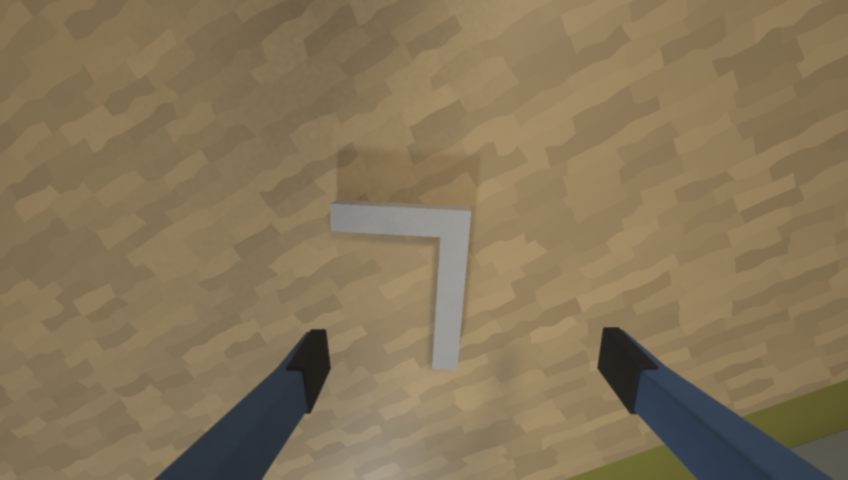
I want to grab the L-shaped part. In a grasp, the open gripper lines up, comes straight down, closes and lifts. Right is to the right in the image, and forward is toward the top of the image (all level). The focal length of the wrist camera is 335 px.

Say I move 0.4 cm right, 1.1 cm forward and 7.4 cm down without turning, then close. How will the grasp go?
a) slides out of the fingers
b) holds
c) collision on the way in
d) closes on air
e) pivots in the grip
b

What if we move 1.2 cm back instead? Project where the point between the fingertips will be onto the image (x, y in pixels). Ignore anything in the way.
(461, 374)
